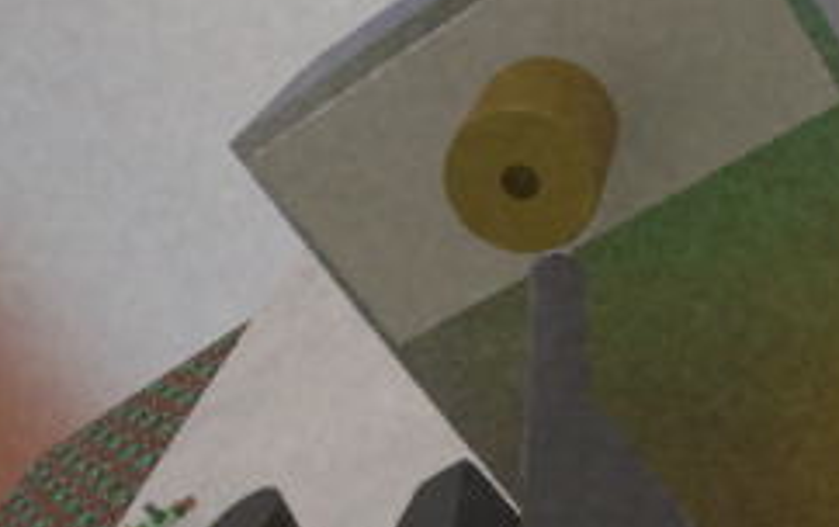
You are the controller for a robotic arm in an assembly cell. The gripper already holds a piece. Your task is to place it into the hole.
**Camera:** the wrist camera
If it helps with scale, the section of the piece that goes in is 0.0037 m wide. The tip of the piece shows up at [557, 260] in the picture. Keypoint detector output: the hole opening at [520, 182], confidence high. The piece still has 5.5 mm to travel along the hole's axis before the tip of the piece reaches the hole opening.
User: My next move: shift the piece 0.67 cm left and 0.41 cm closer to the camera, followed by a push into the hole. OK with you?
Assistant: No. Tilt the piece's rear end 7.6° left and 6.5° farther from the camera, pivoting on its leading end. Then make that move, and slide it straight in.
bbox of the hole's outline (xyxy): [501, 164, 539, 200]
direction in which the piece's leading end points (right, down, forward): [0.00, -0.43, 0.90]
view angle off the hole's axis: 26.3°
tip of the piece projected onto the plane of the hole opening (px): [565, 237]
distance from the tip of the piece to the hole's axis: 0.79 cm
